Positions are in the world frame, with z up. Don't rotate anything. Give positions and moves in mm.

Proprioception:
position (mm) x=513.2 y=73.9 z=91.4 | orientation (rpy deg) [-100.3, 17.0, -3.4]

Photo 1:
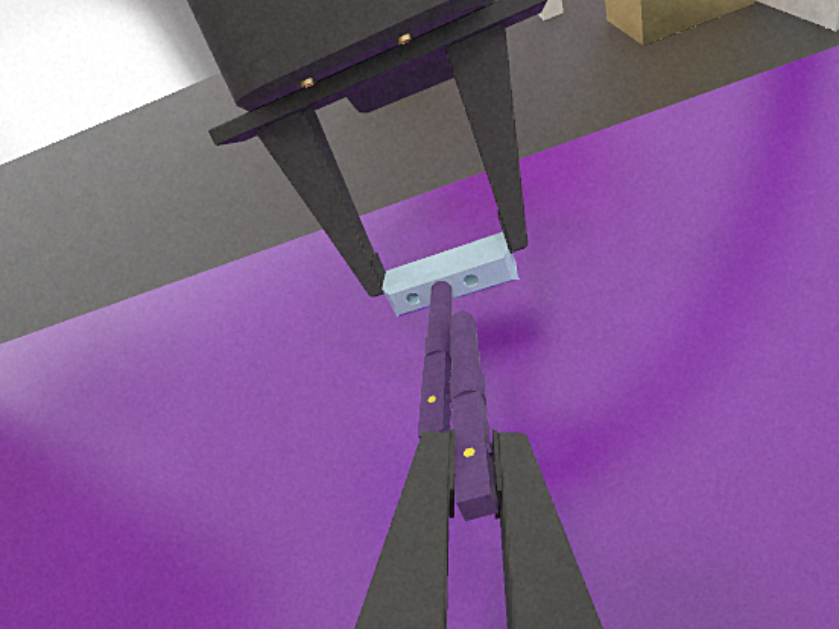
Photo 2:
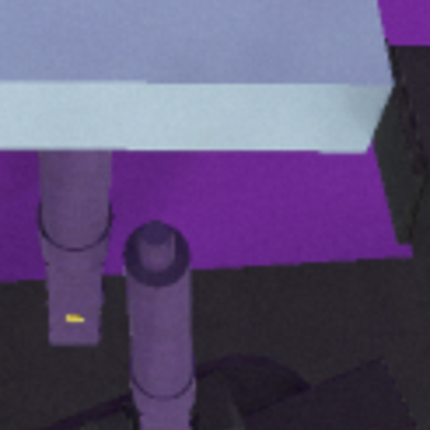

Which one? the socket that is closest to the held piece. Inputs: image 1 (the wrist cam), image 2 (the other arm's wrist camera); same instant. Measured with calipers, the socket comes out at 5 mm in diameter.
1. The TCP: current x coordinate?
513.2
